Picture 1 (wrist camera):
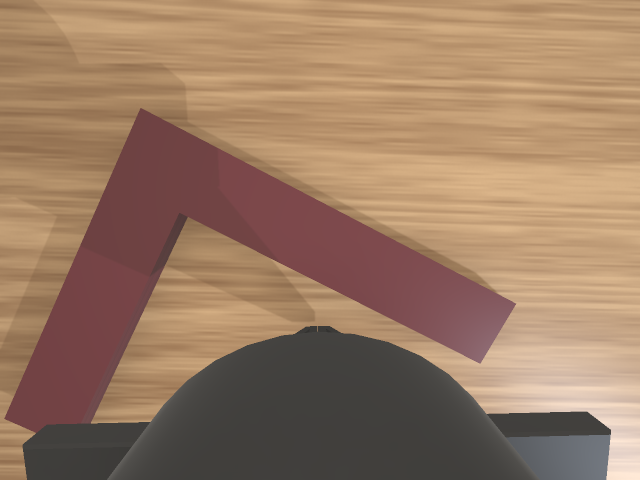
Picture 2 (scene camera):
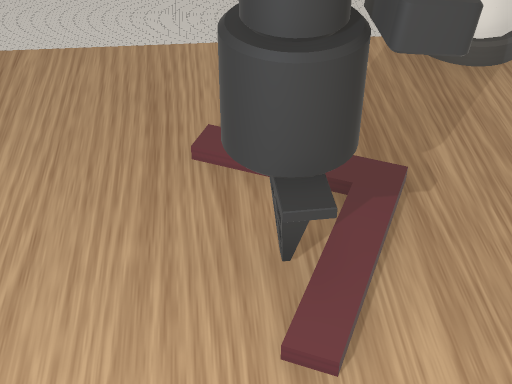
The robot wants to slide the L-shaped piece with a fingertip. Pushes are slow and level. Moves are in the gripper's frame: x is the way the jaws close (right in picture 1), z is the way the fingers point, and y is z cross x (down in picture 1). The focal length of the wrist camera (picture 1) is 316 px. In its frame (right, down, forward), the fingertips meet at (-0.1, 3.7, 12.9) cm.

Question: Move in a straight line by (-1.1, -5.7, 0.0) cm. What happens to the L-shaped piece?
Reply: It slides, and turns counterclockwise by about 20° (seen from above).

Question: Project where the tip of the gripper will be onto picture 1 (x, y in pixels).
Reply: (287, 189)

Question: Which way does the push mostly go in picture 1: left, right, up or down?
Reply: up

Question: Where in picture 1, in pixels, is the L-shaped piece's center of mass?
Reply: (229, 270)

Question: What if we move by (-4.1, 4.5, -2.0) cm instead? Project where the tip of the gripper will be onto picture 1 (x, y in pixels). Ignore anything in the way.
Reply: (206, 476)

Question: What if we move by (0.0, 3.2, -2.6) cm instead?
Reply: (320, 452)

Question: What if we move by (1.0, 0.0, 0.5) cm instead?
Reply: (341, 326)
